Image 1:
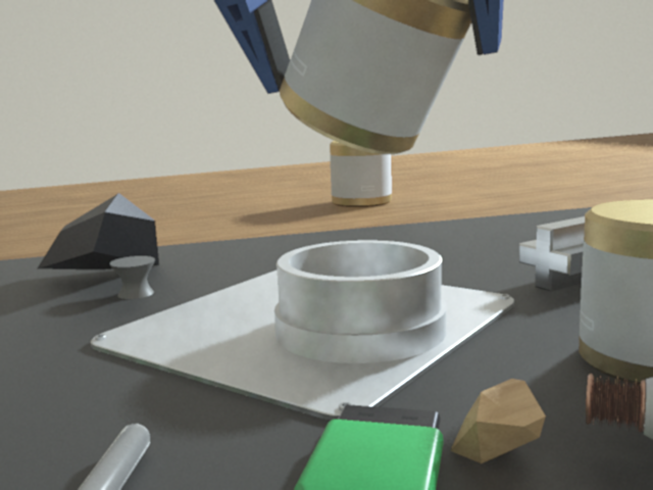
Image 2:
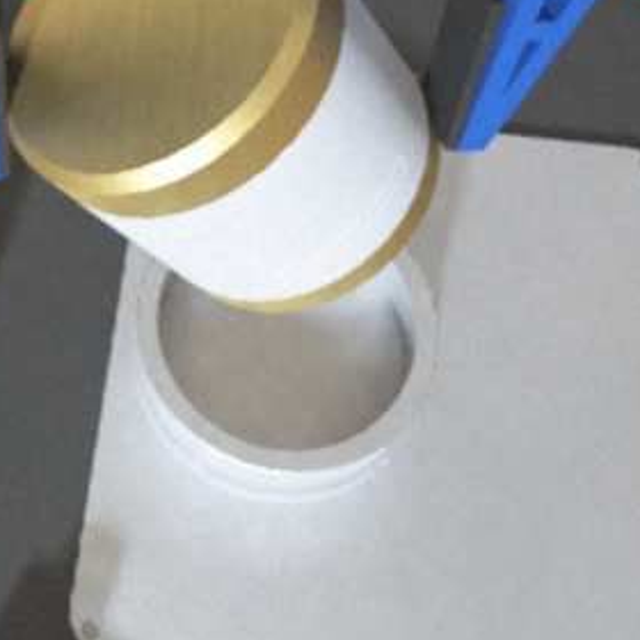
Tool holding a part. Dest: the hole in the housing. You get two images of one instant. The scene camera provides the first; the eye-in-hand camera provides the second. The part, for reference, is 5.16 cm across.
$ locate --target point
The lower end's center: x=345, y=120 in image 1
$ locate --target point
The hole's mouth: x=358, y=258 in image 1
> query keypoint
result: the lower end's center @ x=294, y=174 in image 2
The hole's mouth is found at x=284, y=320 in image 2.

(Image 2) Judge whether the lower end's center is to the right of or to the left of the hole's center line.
left
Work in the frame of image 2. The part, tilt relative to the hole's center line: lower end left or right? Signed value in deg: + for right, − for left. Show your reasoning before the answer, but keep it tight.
Lower end at x=294, y=174
50 mm back along its center line: x=150, y=32
If it were straight, that would be at x=327, y=25
The difference has a component of 172.2 px left
At about 7.29 px/mm, that's 172.2 / 7.29 = 23.6 mm
Its upper end leans asin(23.6 / 50) = 28° that way, so its lower end points right
Answer: 28
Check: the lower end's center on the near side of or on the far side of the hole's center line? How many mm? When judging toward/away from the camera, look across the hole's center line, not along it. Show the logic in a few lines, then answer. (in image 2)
Image 2: lower end at x=294, y=174, hole at x=284, y=320
Image 1: lower end at x=345, y=120, hole at x=358, y=258
Let g be the gap along the axis, d the offset away from image 2's camera, and s the offset to the right in image 2
s ≈ -4.9 mm
In image 2 it looks 24.9 mm out along the axis: 0.28 g + 0.96 d + 0.03 s = 24.9
In image 1 it looks 49.2 mm out along the axis: 0.97 g - 0.18 d + 0.16 s = 49.2
Solving: g = 53.5 mm, d = 10.5 mm
Answer: far side, 10.5 mm
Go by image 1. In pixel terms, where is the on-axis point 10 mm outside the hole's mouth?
x=357, y=233
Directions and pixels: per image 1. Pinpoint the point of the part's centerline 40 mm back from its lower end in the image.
x=390, y=12
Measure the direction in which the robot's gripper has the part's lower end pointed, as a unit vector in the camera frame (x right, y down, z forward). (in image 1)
[-0.35, 0.81, 0.47]
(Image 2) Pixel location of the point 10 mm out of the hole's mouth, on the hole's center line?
x=288, y=307
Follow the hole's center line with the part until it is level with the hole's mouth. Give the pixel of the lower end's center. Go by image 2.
x=273, y=270
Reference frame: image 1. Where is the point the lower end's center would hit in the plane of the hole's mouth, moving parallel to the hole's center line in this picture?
x=350, y=265
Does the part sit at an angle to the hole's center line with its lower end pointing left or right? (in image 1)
left
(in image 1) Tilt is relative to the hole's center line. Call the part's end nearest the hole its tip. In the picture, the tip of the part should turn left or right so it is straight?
right
